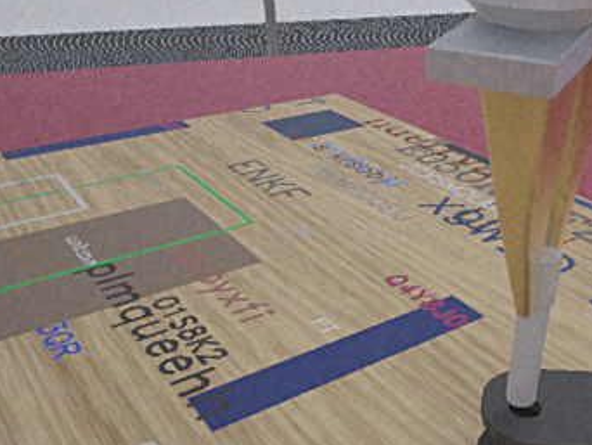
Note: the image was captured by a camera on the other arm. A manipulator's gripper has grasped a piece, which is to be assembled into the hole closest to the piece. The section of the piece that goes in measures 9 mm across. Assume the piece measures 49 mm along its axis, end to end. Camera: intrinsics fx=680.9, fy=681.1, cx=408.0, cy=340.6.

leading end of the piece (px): [520, 398]
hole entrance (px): [525, 407]
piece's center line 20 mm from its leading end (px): [528, 344]
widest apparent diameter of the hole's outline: 34 px
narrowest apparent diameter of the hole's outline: 21 px
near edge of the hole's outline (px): [523, 417]
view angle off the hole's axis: 51°
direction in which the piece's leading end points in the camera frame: [-0.02, 0.82, 0.57]
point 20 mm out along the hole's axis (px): [533, 354]
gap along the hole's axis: 3 mm
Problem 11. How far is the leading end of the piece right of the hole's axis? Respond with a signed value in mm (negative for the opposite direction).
-2
